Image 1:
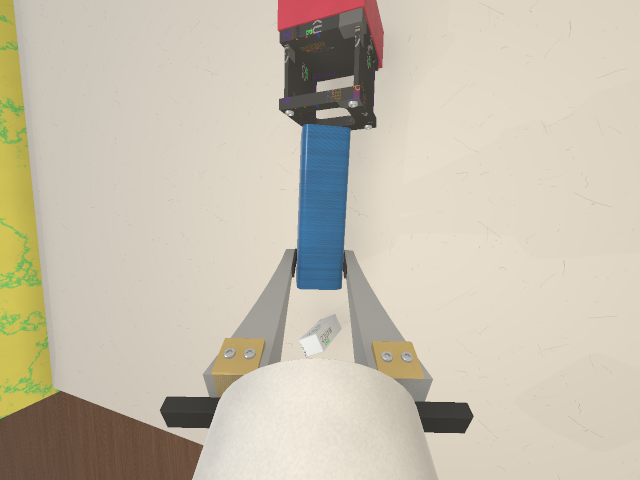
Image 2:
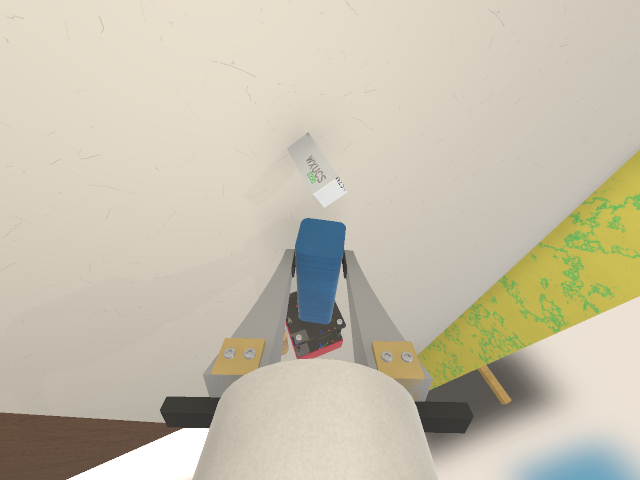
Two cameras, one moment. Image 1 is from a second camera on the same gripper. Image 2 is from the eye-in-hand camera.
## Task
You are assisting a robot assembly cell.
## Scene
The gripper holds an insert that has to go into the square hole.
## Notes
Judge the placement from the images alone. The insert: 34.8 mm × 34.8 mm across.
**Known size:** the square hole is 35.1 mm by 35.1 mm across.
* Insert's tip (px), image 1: [324, 132]
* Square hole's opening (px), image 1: [329, 119]
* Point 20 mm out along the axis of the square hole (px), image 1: [328, 146]
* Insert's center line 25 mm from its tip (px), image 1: [323, 166]
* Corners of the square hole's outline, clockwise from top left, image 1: [297, 113], [344, 106], [357, 124], [316, 128]
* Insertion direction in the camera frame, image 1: [0.02, -1.00, -0.09]
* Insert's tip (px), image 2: [316, 307]
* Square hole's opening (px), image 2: [313, 311]
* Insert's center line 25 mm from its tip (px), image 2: [317, 296]
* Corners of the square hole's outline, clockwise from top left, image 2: [293, 302], [322, 292], [334, 320], [303, 331]
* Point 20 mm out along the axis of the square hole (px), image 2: [313, 303]
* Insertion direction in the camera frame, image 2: [-0.02, 0.61, 0.79]
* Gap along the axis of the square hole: 10 mm
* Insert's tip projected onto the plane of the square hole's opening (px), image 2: [316, 310]
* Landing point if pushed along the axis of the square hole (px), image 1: [324, 119]
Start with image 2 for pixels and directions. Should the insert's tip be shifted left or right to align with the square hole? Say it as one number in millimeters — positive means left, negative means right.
3
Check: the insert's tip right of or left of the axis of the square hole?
Right
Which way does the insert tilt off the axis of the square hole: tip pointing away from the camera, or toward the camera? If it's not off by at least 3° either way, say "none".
none
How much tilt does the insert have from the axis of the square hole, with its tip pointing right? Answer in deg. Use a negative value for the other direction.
-1.4
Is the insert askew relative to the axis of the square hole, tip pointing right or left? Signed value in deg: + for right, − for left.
-1.4
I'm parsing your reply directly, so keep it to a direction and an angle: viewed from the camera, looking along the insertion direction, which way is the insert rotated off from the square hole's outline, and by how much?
clockwise 29.6°
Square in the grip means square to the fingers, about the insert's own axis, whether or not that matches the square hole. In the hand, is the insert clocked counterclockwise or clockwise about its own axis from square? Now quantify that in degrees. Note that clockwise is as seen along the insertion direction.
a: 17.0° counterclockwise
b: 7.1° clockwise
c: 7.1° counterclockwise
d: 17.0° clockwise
b
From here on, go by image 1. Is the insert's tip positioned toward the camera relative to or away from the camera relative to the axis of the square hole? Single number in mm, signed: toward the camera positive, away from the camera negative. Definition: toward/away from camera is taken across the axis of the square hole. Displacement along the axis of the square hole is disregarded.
-1
